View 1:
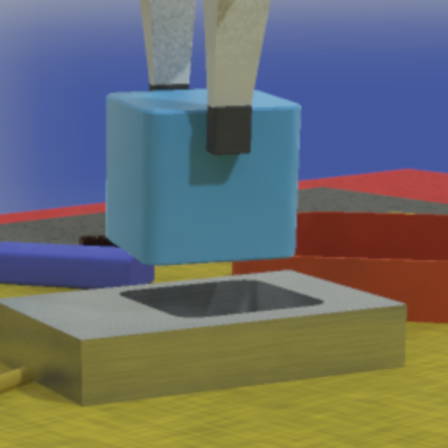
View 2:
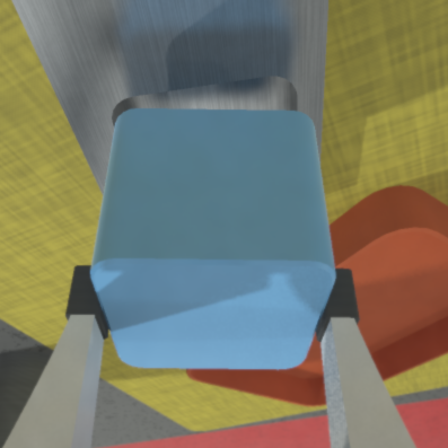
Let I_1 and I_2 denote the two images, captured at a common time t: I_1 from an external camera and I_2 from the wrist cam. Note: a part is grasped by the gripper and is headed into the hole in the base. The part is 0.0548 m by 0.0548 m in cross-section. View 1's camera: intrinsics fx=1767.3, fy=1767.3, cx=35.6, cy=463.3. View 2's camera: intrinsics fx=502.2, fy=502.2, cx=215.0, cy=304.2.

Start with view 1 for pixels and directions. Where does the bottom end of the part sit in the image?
x=198, y=246

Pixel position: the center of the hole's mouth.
x=219, y=297

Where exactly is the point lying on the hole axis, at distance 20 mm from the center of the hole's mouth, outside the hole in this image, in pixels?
x=219, y=241

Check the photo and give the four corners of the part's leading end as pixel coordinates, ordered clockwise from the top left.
x=104, y=236, x=243, y=228, x=298, y=257, x=147, y=266

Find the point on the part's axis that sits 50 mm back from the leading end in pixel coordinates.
x=201, y=101

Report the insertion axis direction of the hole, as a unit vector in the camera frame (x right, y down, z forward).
[0.02, 0.96, 0.27]

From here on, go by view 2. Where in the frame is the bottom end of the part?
x=214, y=182

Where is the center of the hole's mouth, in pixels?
x=212, y=160

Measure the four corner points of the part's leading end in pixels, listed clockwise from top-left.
x=115, y=108, x=315, y=111, x=288, y=238, x=138, y=236

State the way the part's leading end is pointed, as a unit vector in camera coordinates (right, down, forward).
[0.01, -0.85, 0.52]

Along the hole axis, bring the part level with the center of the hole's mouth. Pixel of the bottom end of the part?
x=212, y=142

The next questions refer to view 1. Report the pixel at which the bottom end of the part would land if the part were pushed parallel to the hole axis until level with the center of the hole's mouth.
x=198, y=299

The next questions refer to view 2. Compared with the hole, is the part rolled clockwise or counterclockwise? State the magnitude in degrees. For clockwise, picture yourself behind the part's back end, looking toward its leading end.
Clockwise, 9 degrees

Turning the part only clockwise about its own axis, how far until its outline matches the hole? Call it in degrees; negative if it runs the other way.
-9

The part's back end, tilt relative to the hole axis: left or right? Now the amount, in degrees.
Left, 3 degrees

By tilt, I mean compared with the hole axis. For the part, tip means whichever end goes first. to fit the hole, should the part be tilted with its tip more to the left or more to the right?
left

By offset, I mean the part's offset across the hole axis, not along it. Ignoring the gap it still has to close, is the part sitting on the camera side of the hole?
Yes
